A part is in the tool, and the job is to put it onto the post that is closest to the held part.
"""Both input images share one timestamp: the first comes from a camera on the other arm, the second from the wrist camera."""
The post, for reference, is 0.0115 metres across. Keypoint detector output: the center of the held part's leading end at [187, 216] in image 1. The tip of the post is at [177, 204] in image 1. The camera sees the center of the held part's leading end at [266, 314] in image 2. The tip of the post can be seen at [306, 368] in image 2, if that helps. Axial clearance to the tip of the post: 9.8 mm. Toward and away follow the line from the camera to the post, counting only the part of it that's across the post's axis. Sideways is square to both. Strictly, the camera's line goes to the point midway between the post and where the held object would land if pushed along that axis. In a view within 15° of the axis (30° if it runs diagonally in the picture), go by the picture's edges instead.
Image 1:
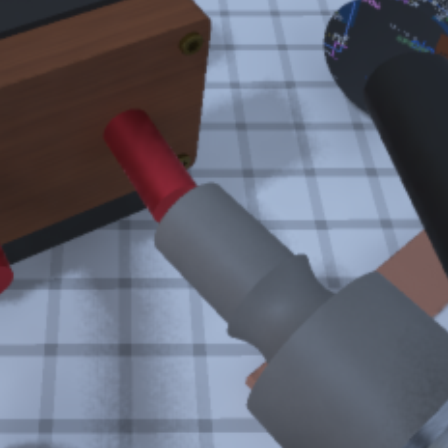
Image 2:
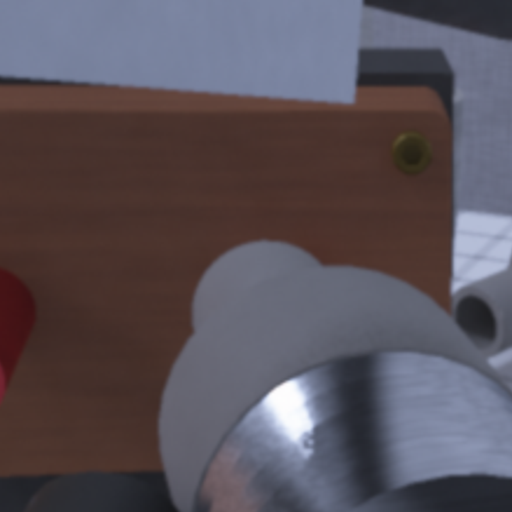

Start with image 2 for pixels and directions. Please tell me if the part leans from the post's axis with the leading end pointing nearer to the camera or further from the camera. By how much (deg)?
Further, 2°
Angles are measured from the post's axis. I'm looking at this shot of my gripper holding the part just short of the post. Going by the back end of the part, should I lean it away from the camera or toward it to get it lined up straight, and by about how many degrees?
Away from the camera, 2°
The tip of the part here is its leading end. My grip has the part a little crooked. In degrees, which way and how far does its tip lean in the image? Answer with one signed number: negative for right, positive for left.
11°
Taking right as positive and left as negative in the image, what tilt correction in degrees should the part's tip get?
11°
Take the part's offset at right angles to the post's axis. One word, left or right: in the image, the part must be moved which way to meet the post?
right
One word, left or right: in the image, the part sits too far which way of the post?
left
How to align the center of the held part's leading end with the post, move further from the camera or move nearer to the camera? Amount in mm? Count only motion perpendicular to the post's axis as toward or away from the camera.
Further, 10.7 mm
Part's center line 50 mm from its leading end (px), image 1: [404, 429]
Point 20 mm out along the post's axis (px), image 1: [228, 280]
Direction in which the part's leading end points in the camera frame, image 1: [-0.61, -0.58, 0.54]
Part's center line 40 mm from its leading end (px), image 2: [347, 465]
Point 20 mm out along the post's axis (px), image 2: [308, 440]
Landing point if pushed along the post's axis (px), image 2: [267, 284]
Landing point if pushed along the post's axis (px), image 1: [162, 179]
